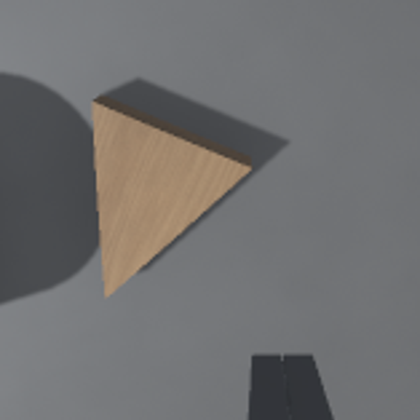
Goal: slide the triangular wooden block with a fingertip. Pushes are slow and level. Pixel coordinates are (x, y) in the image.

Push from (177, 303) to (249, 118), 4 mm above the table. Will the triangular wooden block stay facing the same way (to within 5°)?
No

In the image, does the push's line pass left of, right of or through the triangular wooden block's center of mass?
Right of it

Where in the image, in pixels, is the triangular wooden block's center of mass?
(151, 186)

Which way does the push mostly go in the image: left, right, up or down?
up
